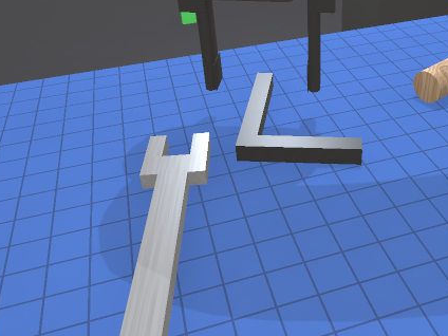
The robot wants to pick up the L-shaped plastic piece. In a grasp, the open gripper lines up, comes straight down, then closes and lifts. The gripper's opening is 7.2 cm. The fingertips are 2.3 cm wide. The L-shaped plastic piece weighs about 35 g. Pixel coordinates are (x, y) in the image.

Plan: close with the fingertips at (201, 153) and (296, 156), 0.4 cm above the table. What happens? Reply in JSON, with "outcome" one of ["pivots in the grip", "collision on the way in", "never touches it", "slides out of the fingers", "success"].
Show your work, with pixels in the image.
Way in: a finger hits the L-shaped plastic piece at (296, 148).
Answer: {"outcome": "collision on the way in"}
